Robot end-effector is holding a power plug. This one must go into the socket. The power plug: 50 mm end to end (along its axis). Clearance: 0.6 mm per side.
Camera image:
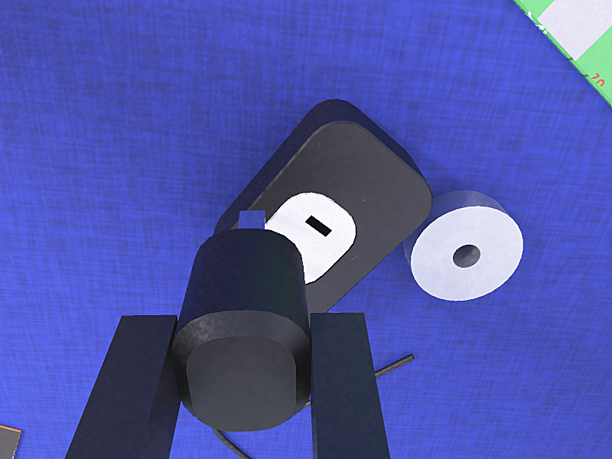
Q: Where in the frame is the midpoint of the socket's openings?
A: [303, 241]
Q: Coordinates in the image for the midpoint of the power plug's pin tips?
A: [254, 233]
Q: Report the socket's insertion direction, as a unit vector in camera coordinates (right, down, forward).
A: [-0.03, -0.49, 0.87]
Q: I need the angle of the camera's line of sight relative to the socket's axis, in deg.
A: 31
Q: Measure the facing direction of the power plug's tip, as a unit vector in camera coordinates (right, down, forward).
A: [-0.06, -0.51, 0.86]
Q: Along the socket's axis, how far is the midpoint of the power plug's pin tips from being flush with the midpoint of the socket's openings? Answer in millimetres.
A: 4.5 mm
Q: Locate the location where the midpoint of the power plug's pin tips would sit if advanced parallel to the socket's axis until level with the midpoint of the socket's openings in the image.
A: [255, 225]
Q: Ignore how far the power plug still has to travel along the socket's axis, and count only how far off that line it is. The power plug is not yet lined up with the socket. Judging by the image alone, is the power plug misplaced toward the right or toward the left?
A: Toward the left
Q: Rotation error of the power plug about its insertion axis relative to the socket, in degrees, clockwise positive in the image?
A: -39
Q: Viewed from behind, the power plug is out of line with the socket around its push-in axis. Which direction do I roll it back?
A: Clockwise
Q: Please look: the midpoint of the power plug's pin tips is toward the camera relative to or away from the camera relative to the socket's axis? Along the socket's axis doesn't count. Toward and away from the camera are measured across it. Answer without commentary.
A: toward
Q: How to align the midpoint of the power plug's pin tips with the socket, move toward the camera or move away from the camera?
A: away
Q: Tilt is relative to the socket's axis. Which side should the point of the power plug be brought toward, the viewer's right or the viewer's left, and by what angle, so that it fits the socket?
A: The viewer's right, 2°
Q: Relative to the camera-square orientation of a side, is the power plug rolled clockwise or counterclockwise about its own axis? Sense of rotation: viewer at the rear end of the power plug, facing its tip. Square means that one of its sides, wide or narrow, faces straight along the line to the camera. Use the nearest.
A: counterclockwise
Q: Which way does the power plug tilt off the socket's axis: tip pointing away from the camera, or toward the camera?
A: toward
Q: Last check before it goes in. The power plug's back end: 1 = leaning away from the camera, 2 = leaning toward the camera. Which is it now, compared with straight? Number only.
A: 1
